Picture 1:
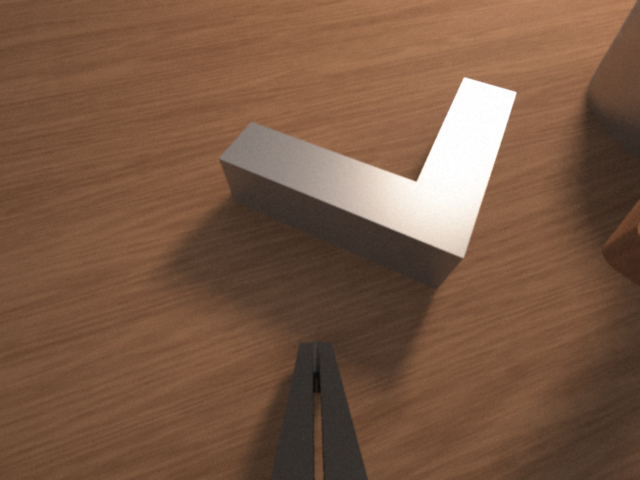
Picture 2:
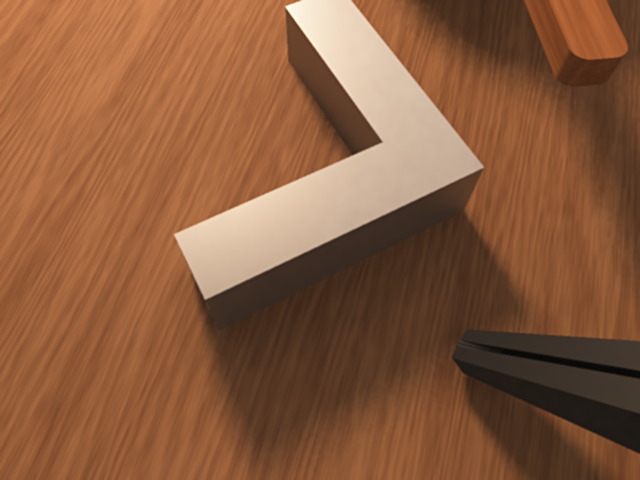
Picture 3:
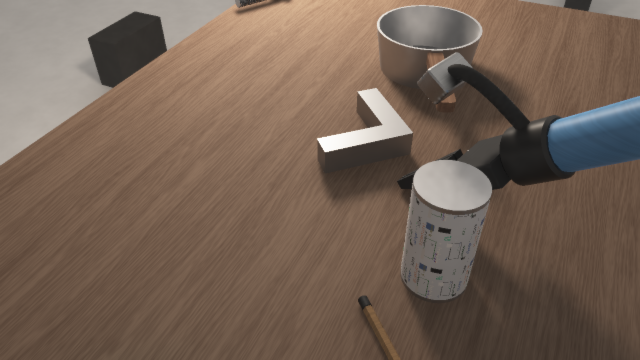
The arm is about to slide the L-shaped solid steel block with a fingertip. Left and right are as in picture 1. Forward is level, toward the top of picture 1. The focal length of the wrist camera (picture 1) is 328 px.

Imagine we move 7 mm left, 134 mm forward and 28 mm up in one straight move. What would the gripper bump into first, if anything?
The L-shaped solid steel block

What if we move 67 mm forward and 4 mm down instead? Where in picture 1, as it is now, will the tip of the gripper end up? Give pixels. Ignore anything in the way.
[316, 222]
